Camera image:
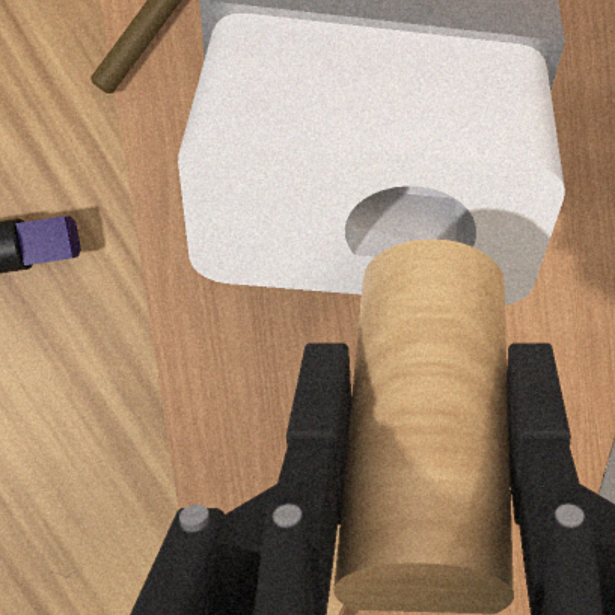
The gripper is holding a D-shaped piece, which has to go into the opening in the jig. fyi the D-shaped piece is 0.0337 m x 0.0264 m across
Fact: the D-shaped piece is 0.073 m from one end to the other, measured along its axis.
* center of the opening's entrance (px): (410,234)
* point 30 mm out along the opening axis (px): (409,325)
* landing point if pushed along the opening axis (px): (433,216)
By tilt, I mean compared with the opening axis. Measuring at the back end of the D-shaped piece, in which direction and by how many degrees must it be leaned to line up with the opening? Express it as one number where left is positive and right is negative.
-1.6°
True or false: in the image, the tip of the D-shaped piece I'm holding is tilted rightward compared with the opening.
True
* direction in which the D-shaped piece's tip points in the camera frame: [0.03, -0.79, 0.61]
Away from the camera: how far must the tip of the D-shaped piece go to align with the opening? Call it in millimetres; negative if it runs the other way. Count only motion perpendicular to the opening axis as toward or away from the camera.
7
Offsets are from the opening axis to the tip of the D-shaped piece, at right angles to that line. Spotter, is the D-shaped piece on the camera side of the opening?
Yes
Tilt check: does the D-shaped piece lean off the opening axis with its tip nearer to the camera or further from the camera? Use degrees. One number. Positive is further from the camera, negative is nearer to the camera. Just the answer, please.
-2.6
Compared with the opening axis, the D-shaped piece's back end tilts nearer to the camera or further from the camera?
further
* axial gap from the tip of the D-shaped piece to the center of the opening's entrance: 23 mm
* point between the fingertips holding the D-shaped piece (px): (428,387)
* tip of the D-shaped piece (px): (433,285)
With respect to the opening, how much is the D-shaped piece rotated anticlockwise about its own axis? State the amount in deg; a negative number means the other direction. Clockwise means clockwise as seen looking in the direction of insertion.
7.4
